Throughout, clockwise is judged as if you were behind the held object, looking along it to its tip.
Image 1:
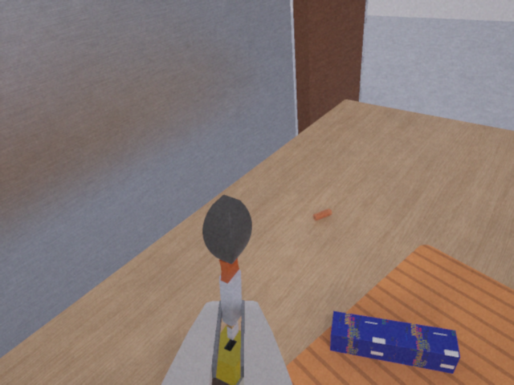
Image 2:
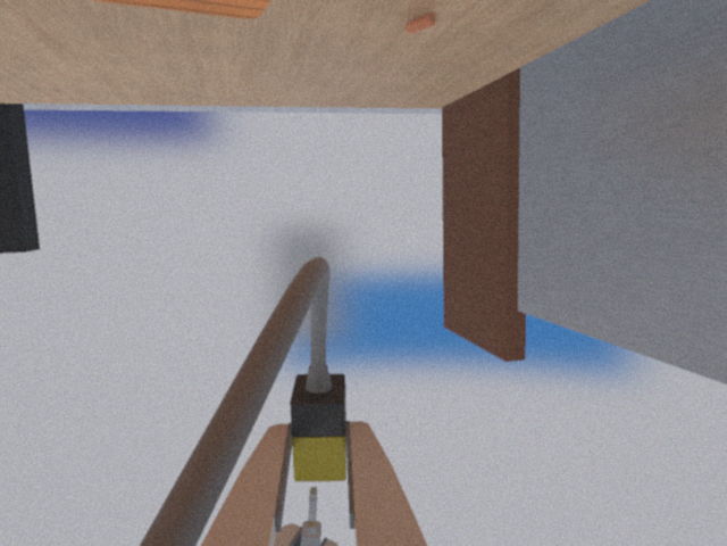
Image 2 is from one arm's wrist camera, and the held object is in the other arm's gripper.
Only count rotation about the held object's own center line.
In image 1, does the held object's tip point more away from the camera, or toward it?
Away
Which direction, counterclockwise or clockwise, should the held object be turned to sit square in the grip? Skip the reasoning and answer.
Counterclockwise
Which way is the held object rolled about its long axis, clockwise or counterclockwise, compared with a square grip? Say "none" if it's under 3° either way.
Clockwise
